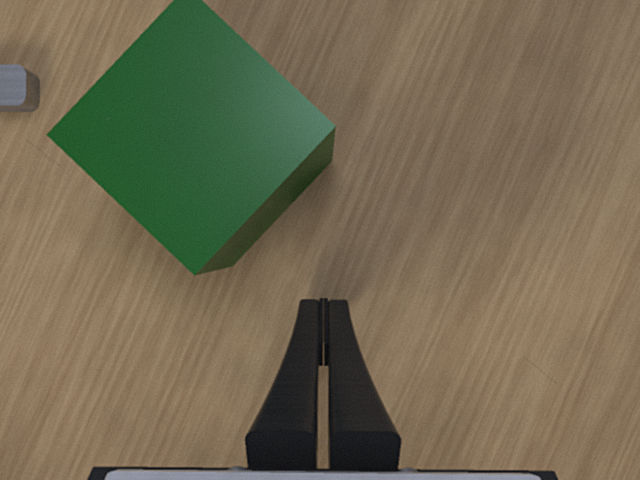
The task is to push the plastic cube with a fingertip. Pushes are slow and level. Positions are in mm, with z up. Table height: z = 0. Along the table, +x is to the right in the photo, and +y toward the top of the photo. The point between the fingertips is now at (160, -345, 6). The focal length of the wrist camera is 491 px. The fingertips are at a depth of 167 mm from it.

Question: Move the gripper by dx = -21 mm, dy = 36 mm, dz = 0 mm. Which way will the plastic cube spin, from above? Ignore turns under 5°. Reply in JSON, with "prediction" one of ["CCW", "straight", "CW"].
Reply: {"prediction": "straight"}
